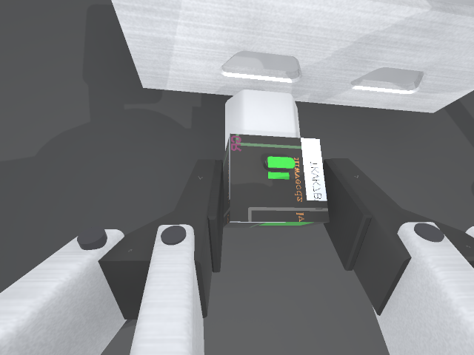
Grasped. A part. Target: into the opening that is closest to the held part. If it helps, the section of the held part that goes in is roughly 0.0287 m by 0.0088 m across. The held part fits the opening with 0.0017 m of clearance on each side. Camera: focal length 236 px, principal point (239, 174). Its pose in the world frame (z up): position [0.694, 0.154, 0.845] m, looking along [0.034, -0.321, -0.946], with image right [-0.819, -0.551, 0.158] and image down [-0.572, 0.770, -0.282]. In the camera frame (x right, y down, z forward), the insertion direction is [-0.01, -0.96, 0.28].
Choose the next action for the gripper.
It's lined up and straight, so push it straight in.
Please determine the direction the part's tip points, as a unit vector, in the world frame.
[0.57, -0.82, -0.01]
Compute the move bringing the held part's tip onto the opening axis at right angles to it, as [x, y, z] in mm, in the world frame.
[-0.2, -0.2, 0.4]
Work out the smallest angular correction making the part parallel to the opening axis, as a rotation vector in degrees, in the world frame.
[0, 0, 0]
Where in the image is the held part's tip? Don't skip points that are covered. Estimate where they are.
(264, 98)
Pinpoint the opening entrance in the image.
(264, 67)
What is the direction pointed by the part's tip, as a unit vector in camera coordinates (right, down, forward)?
[-0.01, -0.96, 0.29]
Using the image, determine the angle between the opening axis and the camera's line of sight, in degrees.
49°
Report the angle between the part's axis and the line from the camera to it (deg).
55°
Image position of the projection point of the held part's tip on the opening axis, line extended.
(265, 97)
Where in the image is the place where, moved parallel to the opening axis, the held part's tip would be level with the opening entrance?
(263, 68)
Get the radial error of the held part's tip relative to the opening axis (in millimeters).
0.5 mm
